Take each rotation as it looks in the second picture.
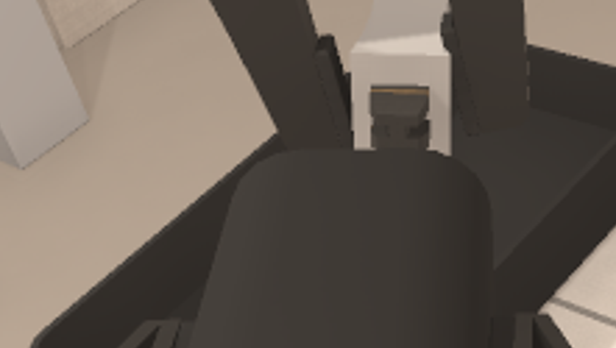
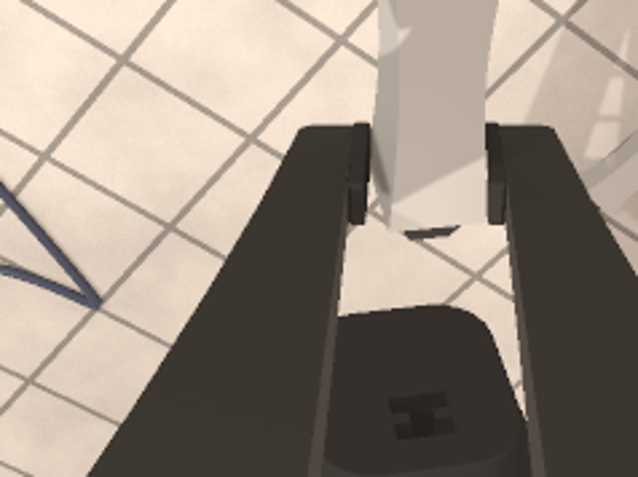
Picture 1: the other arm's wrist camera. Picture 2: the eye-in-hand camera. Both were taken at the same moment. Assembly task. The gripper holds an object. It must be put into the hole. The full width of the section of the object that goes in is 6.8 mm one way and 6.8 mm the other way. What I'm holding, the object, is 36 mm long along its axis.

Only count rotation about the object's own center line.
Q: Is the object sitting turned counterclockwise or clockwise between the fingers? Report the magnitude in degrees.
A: counterclockwise, 12 deg

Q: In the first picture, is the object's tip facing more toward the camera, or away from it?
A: toward
